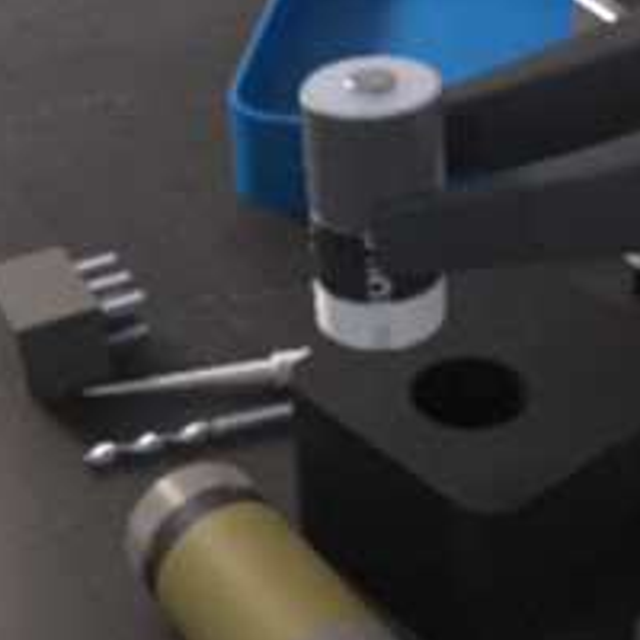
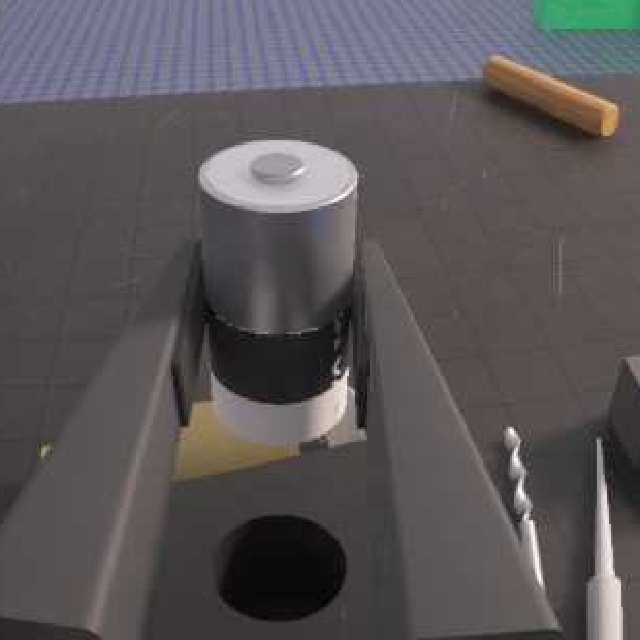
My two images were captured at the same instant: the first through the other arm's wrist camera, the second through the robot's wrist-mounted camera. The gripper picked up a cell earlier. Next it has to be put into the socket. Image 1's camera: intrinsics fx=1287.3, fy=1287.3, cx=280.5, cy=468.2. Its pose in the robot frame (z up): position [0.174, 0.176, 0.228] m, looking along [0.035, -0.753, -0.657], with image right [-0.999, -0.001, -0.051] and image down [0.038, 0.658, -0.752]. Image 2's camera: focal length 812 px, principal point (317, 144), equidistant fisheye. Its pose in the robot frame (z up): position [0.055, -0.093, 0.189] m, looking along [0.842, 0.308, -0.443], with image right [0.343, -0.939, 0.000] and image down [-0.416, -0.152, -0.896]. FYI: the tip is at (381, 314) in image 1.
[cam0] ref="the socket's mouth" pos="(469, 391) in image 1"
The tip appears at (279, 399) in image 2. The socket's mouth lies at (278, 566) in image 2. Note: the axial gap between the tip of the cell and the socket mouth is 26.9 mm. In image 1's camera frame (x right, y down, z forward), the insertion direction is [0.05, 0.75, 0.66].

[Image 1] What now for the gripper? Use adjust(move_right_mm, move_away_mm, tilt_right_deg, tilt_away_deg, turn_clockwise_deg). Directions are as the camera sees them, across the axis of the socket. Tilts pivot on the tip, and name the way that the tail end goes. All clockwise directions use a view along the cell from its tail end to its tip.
adjust(19.4, 9.2, 2, 0, 0)
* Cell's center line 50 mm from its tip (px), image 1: (371, 84)
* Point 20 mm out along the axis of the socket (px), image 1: (473, 318)
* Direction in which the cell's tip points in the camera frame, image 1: [0.09, 0.76, 0.65]
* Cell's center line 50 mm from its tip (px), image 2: (278, 171)
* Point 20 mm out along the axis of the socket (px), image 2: (275, 506)
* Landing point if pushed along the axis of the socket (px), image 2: (283, 486)
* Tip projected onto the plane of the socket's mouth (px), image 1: (381, 415)

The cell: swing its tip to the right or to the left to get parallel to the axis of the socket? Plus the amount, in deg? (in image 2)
Right, 1°
